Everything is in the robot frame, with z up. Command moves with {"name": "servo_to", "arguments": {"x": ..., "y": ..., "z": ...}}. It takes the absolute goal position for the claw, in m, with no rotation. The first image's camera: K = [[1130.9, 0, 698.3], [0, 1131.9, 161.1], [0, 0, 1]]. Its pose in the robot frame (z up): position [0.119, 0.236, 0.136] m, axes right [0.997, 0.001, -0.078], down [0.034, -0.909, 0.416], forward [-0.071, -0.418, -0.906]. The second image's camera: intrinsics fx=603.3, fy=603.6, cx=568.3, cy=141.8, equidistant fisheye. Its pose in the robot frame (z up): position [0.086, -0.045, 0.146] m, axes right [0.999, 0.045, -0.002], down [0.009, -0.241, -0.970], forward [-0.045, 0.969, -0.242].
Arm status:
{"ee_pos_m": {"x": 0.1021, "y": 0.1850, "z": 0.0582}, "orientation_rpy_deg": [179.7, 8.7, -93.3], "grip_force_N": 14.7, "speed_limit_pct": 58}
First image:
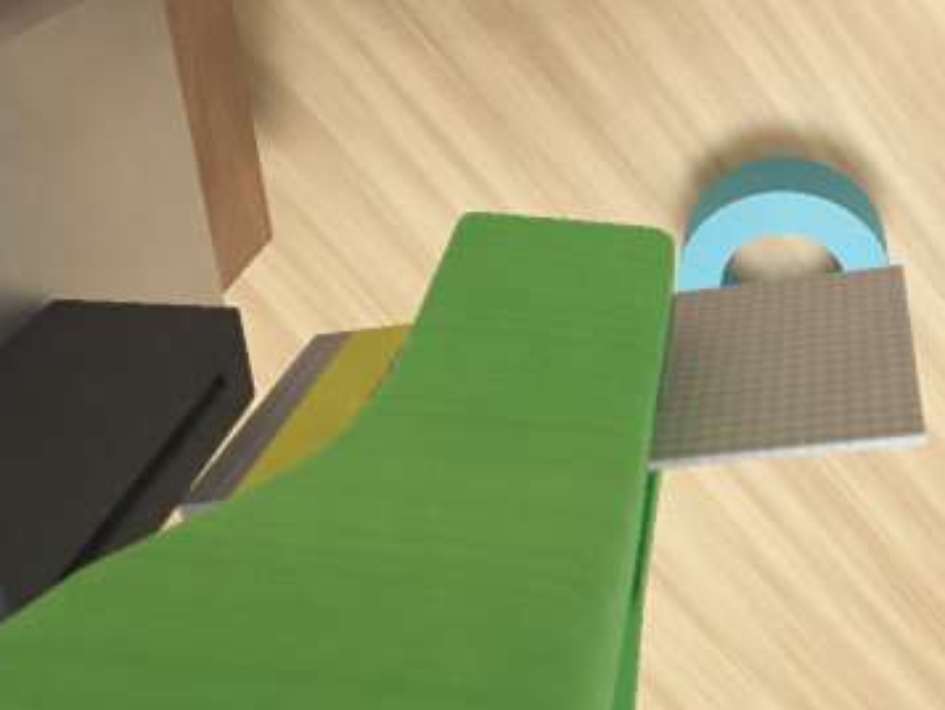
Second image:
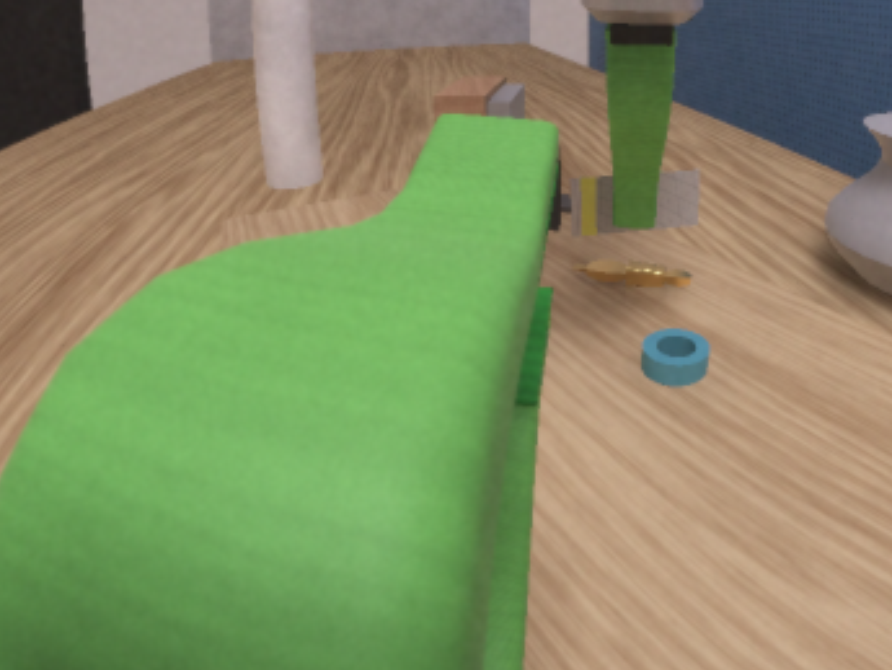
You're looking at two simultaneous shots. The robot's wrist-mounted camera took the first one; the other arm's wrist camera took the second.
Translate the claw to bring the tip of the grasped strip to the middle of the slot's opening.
{"name": "servo_to", "arguments": {"x": 0.0976, "y": 0.1855, "z": 0.0660}}
